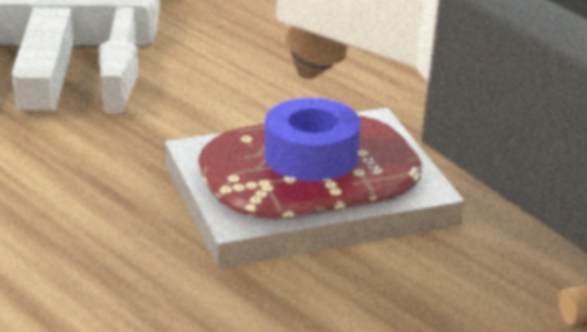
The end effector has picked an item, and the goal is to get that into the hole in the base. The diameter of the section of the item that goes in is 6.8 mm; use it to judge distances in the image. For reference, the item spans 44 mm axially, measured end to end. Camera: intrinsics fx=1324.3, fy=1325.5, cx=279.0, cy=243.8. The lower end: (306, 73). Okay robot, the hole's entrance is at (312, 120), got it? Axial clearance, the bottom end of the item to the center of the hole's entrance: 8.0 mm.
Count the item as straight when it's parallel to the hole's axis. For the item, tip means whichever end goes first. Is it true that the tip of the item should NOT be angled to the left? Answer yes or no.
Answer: yes
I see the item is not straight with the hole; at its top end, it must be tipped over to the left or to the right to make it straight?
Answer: It must be tipped to the left.
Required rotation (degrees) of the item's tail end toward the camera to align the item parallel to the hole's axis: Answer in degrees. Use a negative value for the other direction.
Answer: -8
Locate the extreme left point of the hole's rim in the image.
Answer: (287, 119)
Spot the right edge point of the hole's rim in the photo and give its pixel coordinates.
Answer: (338, 121)
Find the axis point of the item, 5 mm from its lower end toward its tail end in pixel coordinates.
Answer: (315, 46)
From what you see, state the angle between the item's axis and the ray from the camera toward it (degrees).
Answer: 56°
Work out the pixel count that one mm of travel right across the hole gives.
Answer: 6.6
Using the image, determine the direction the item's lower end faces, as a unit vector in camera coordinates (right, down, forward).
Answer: [-0.27, 0.71, 0.65]
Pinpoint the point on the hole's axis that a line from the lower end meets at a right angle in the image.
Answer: (314, 73)
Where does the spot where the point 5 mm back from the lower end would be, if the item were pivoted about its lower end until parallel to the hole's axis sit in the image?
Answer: (307, 43)
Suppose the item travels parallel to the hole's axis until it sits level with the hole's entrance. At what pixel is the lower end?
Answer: (304, 121)
